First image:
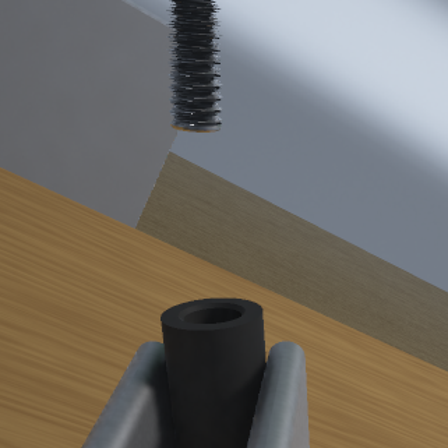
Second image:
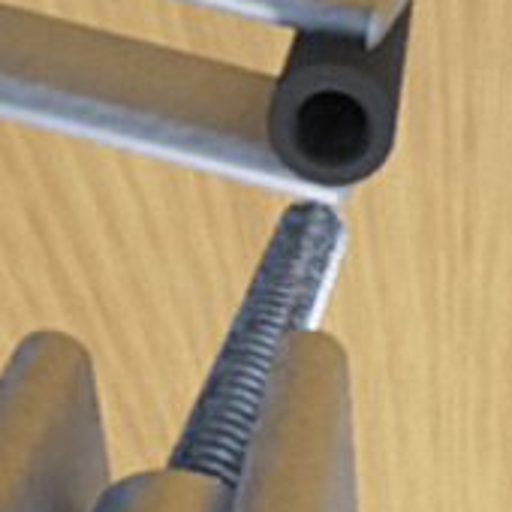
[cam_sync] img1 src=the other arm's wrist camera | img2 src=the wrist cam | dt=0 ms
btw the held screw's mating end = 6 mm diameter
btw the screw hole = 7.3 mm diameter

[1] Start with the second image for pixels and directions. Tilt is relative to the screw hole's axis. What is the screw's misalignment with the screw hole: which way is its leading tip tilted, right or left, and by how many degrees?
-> Right, 5 degrees

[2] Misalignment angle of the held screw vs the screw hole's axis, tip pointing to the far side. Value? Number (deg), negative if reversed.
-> -6

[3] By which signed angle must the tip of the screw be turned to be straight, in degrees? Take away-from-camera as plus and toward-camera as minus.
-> +6°
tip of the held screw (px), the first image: (196, 128)
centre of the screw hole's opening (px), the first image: (212, 312)
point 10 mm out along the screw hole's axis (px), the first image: (205, 234)
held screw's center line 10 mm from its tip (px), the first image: (194, 32)
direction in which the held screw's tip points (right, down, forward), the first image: [-0.09, 0.89, 0.44]
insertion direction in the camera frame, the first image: [0.01, 0.93, 0.36]
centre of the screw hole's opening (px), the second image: (331, 126)
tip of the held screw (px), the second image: (313, 227)
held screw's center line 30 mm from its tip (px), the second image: (219, 454)
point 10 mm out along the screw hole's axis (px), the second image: (321, 167)
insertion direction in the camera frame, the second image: [0.00, -0.49, 0.87]
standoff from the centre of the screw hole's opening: 22.2 mm
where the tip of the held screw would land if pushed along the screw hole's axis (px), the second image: (336, 128)
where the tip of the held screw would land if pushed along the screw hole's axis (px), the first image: (213, 311)

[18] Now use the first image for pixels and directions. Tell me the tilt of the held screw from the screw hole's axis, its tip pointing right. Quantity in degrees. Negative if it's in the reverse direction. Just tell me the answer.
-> -4

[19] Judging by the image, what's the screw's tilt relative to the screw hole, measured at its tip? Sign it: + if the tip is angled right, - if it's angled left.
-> -4°
